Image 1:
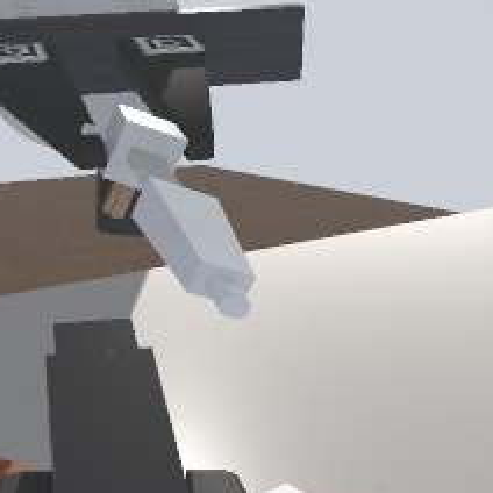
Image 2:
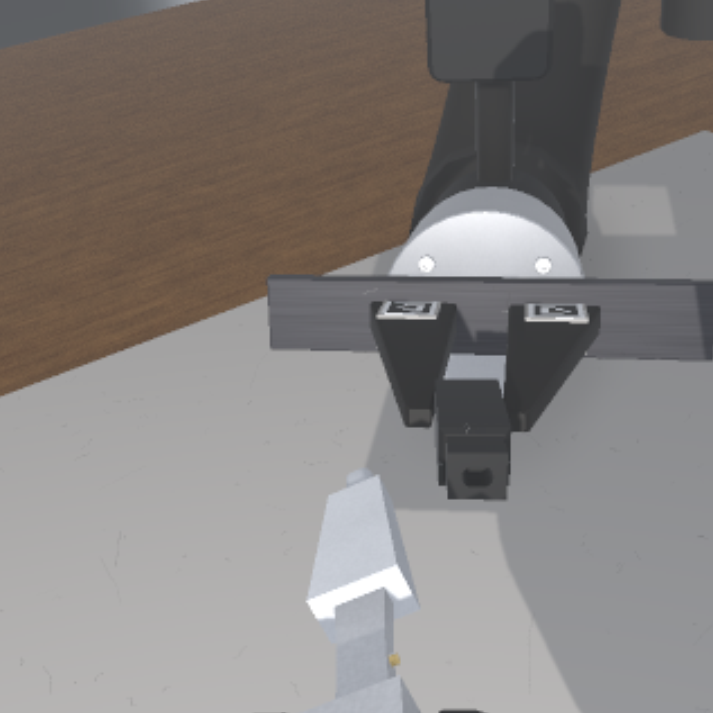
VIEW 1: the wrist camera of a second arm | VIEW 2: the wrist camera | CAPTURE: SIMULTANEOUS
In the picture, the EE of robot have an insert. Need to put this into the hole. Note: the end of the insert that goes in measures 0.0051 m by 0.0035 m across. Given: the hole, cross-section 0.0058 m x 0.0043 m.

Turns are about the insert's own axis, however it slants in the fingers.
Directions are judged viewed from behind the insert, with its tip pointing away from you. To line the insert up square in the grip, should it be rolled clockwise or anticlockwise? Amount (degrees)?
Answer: Clockwise, 23.7 degrees
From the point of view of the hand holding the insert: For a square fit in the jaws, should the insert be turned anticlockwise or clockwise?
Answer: Clockwise
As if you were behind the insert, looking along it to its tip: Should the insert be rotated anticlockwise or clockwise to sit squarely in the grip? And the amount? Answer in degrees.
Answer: Clockwise, 23.7 degrees
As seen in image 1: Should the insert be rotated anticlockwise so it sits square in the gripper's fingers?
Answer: Yes
